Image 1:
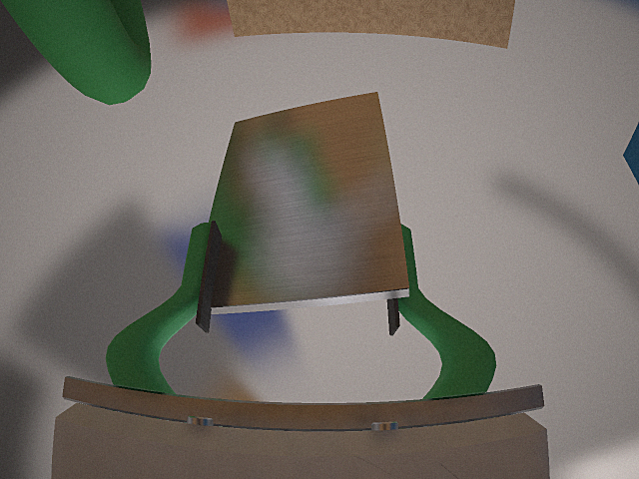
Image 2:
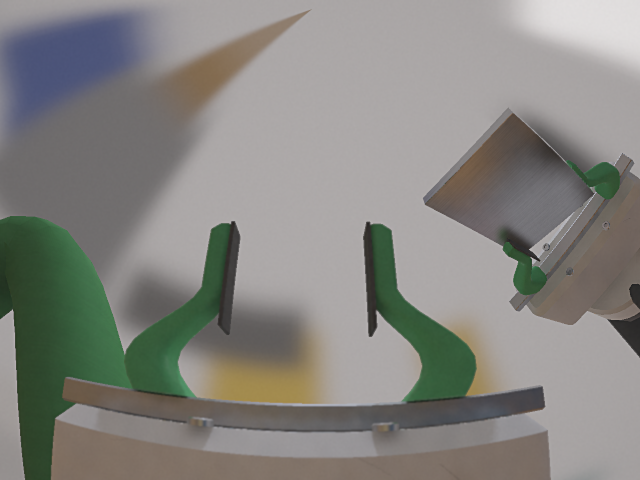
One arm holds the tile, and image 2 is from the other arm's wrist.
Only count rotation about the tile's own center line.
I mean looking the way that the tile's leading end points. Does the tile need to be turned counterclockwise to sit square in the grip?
No

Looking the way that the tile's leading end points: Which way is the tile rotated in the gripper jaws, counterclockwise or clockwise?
Counterclockwise

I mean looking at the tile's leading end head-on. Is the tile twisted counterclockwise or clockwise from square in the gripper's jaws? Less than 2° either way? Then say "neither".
Clockwise

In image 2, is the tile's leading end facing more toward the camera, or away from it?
Toward

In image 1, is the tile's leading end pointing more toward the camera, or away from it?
Away

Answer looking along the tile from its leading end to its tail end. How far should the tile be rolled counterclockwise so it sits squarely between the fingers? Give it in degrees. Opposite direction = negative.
+15
